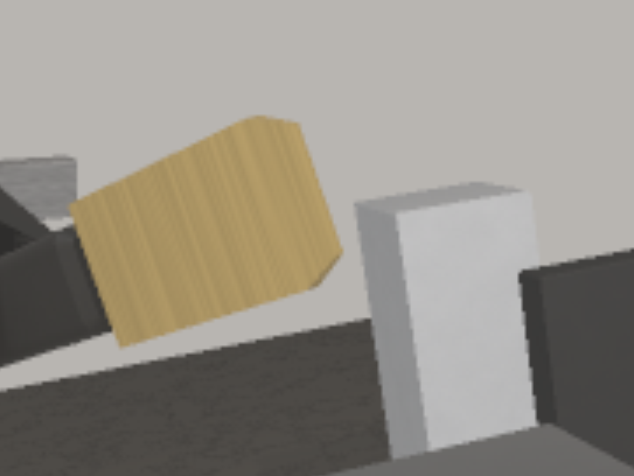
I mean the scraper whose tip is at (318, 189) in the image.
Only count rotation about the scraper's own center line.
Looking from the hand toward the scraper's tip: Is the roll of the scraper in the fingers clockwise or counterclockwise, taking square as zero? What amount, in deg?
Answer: 8° clockwise
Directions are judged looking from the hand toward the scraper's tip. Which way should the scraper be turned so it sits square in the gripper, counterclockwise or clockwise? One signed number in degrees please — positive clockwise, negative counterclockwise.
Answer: -8
